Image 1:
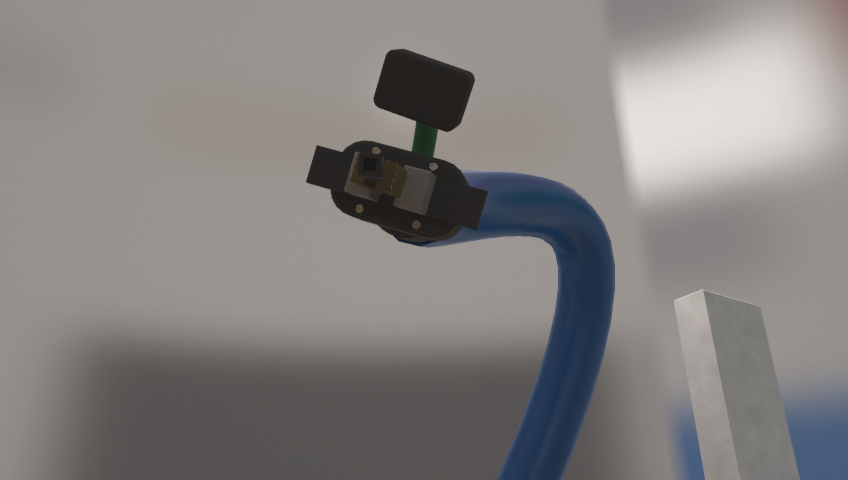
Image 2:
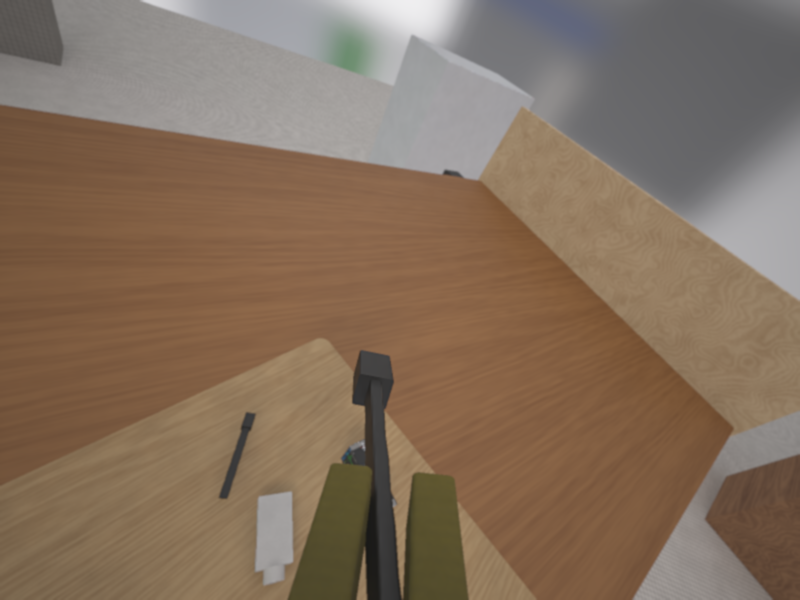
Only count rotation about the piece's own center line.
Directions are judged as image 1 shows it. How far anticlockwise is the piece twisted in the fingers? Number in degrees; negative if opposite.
11
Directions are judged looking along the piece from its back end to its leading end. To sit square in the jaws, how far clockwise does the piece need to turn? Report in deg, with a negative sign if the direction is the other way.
-11
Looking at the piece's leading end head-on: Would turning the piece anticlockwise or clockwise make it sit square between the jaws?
clockwise
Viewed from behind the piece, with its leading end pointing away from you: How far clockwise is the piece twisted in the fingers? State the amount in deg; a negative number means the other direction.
11
